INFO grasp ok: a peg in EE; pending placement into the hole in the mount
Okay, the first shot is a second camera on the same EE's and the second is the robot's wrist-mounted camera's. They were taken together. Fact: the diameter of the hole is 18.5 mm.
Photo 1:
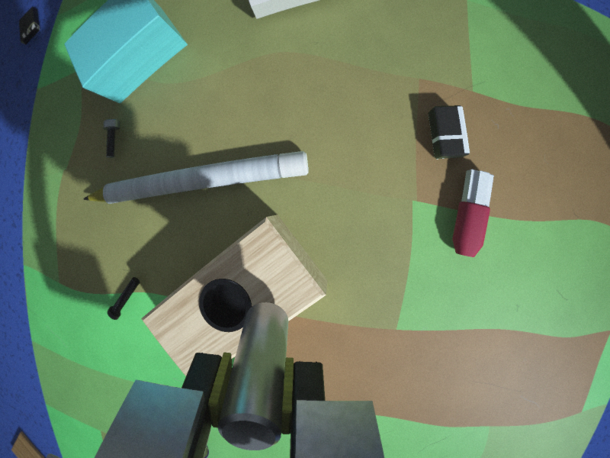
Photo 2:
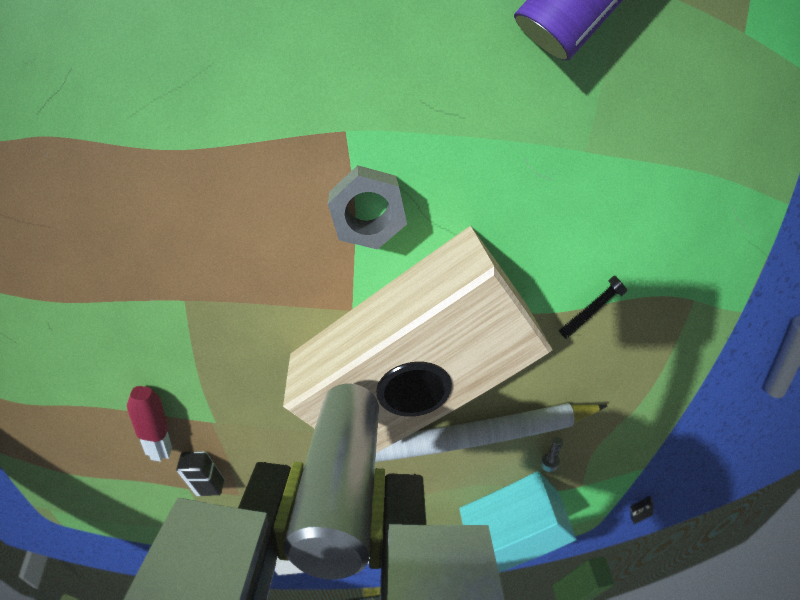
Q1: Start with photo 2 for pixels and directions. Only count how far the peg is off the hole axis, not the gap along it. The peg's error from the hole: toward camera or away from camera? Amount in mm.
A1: Toward camera, 2.9 mm.

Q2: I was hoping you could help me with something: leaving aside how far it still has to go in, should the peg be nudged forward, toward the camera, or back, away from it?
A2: back

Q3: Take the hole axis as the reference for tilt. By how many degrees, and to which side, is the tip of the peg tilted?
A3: 5° to the right

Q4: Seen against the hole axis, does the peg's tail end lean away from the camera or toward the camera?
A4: toward

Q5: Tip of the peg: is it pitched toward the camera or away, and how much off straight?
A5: Away, 15°

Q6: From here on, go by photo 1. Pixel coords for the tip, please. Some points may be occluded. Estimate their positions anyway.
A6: (267, 318)

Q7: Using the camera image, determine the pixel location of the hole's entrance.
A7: (224, 306)

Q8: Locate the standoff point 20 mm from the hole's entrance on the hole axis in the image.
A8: (206, 323)

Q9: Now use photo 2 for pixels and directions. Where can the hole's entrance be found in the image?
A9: (414, 392)

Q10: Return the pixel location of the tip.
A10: (350, 405)

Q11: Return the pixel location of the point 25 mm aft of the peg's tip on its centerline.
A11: (341, 461)

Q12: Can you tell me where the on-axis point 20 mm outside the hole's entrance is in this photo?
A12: (424, 445)

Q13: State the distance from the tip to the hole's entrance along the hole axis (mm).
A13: 5.6

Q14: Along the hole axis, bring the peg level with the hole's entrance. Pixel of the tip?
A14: (350, 391)

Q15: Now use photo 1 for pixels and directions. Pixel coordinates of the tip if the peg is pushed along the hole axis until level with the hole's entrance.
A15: (270, 313)

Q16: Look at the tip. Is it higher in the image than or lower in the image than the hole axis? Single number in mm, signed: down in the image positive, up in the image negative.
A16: 2.0

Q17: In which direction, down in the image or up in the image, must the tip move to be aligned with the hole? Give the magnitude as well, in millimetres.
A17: 2.0 mm up

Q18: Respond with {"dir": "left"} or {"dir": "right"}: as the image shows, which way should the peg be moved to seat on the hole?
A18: {"dir": "left"}

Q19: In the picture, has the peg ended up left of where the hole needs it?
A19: No
